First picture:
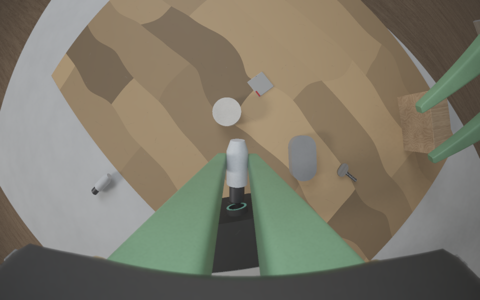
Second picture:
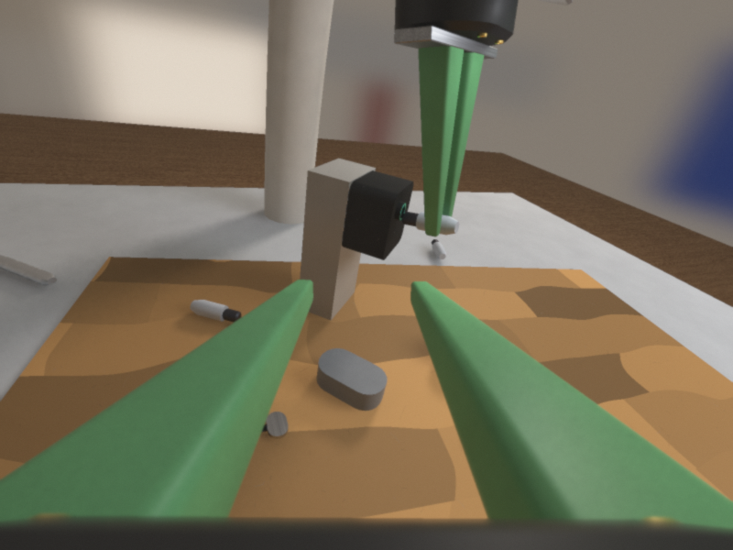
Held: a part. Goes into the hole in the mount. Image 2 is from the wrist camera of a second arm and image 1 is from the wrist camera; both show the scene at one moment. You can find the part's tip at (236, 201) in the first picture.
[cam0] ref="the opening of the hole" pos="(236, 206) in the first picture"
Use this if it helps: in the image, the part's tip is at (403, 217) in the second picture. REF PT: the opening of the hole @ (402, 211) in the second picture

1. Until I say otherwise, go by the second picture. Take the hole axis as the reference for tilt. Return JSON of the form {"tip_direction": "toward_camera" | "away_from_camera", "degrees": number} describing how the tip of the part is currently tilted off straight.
{"tip_direction": "away_from_camera", "degrees": 14.8}
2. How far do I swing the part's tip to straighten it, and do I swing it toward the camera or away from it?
14.8°, toward the camera
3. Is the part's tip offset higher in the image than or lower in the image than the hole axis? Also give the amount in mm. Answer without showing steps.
lower, 4.1 mm
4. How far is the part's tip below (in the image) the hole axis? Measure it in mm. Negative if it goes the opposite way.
4.1
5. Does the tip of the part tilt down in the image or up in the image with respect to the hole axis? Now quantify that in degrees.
down, 5.4 deg
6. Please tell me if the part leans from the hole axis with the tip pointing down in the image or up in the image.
down
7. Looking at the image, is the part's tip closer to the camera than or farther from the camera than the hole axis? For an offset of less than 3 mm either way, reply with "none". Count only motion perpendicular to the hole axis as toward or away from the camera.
none
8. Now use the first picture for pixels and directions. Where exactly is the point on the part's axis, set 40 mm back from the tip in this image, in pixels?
(237, 145)
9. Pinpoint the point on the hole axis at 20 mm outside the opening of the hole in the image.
(230, 178)
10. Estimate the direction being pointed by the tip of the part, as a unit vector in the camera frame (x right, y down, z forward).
[-0.02, 0.97, 0.25]
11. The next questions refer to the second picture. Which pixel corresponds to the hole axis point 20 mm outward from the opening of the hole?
(427, 218)
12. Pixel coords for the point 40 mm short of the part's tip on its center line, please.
(452, 226)
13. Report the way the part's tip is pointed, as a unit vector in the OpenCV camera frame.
[-0.84, -0.24, 0.49]
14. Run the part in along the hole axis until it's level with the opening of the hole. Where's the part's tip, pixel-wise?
(401, 216)
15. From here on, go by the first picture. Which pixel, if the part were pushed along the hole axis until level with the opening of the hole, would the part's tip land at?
(237, 204)
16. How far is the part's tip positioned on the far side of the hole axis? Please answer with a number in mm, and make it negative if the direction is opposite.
4.2
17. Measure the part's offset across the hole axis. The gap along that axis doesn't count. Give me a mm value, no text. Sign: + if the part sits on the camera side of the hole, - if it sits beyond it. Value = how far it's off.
-4.2
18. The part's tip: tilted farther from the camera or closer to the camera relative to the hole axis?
farther
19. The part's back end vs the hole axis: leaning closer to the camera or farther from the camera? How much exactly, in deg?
closer, 11.5 deg
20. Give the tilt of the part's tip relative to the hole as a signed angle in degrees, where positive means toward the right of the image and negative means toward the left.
-10.8°
